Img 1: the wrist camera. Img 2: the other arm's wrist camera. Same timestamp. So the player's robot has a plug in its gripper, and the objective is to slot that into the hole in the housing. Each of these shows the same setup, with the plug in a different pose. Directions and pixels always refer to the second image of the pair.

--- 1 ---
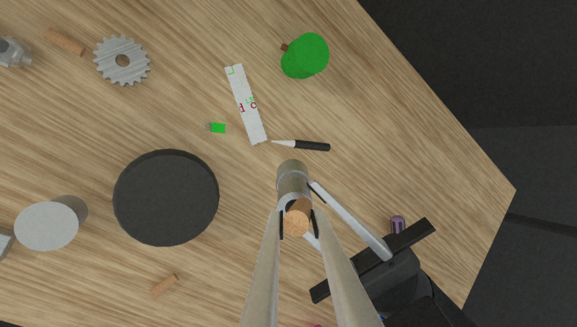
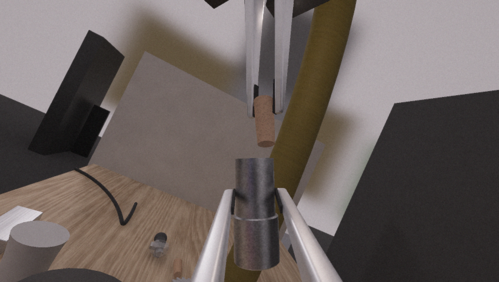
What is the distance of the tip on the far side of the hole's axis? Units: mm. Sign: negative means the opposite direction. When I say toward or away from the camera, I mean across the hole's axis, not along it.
2.7

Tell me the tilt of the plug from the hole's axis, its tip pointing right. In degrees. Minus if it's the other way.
1

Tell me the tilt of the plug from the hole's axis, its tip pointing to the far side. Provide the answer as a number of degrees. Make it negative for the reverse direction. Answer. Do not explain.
-17

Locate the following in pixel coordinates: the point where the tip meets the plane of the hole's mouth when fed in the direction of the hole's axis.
[266, 158]

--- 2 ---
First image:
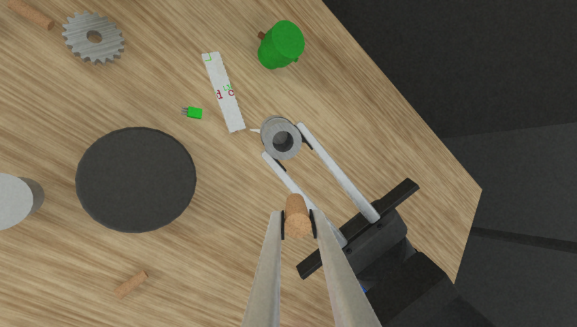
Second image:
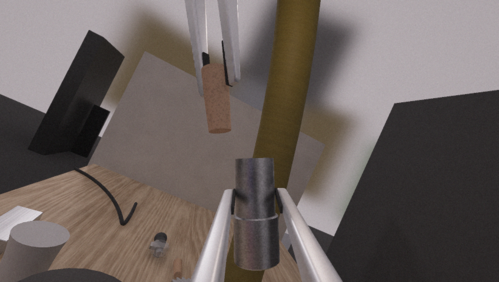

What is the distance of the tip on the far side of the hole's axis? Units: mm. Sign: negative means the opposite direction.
-29.0

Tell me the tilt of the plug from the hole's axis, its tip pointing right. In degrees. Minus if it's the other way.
5

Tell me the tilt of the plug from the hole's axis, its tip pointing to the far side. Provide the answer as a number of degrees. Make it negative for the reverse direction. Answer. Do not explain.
-4

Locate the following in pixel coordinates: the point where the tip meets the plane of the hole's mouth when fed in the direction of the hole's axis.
[220, 157]

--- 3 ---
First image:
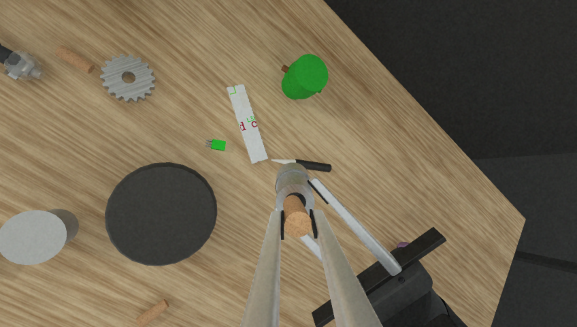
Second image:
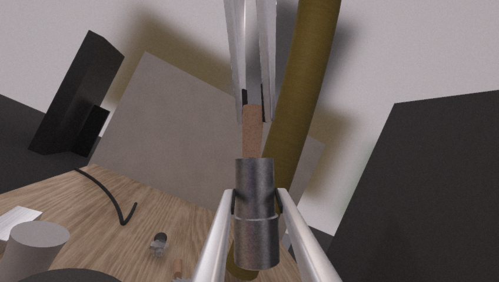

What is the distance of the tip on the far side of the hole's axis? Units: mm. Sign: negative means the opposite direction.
0.7

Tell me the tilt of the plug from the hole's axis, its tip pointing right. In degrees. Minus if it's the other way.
-4

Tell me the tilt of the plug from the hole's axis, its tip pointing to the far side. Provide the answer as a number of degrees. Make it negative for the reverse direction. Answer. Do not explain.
1

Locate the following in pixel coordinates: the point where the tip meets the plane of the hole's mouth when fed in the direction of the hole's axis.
[251, 158]
